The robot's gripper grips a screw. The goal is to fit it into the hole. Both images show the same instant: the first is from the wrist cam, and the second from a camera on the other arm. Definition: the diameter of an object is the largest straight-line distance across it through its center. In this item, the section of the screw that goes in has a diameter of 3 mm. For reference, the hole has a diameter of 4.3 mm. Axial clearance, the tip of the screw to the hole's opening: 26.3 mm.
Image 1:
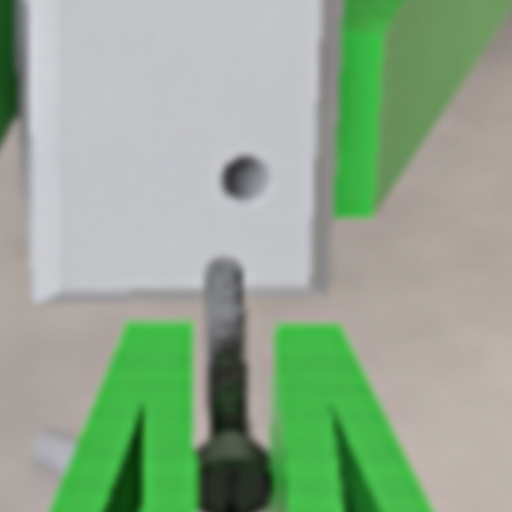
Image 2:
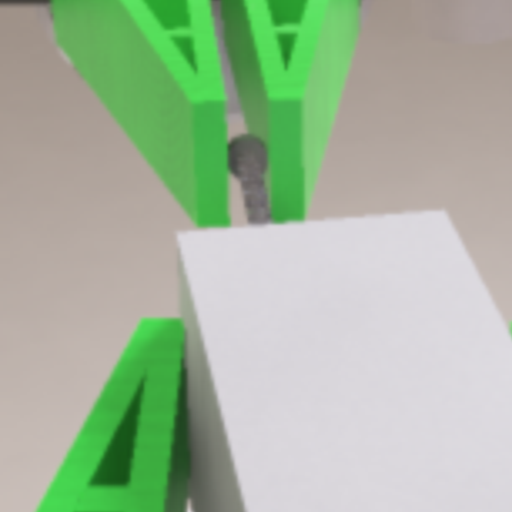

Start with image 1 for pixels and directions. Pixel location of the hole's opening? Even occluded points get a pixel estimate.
[246, 180]

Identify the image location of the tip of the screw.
[223, 271]

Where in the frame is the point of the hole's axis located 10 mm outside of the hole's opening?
[260, 224]

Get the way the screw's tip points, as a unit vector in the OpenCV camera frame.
[-0.01, -0.60, 0.80]

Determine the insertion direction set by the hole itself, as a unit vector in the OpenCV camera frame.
[-0.10, -0.47, 0.88]

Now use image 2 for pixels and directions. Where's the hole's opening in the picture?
[257, 382]

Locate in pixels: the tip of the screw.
[261, 228]

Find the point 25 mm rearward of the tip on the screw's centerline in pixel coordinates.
[247, 159]

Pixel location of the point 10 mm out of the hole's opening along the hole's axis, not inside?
[242, 329]

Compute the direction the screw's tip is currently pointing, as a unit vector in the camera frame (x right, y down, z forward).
[0.12, 0.46, -0.88]

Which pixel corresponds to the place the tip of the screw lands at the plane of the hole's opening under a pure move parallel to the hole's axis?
[304, 354]

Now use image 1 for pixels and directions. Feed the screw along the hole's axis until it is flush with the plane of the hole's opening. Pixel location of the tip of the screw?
[189, 148]

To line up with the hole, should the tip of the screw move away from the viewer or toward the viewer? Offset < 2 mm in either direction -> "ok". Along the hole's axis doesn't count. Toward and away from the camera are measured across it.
Away

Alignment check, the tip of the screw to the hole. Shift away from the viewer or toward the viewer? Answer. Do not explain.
Away

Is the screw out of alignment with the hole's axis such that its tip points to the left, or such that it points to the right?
Right

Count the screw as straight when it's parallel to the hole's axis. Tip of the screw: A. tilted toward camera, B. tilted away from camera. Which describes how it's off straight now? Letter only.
A

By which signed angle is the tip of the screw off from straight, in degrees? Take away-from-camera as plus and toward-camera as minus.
-7°
